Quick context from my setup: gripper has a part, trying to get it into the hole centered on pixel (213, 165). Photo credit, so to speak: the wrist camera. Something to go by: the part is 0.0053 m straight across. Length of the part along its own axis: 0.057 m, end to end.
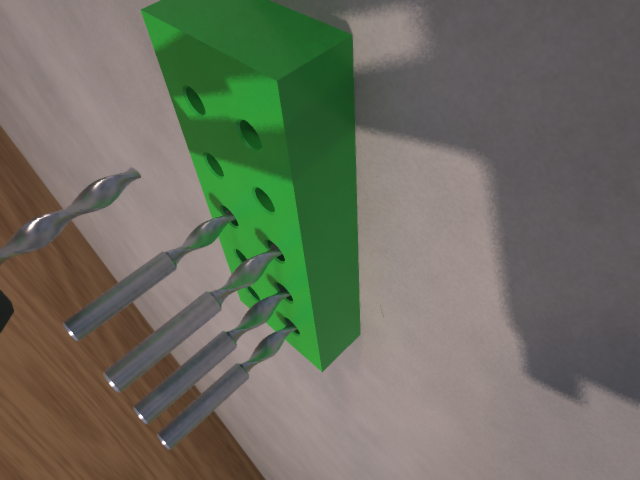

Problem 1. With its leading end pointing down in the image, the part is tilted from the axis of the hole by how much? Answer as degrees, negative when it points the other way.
0
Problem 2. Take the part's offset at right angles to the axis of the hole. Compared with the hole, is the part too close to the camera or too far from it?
Too close
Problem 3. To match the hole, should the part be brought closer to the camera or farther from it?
Farther
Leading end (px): (135, 172)
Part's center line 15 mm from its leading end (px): (67, 214)
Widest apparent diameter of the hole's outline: 28 px
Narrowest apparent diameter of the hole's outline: 10 px
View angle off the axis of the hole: 70°
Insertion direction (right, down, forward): [0.70, -0.58, 0.42]
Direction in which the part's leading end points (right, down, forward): [0.70, -0.58, 0.42]
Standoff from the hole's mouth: 0.015 m
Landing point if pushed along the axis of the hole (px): (196, 135)
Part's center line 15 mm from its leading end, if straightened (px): (67, 214)
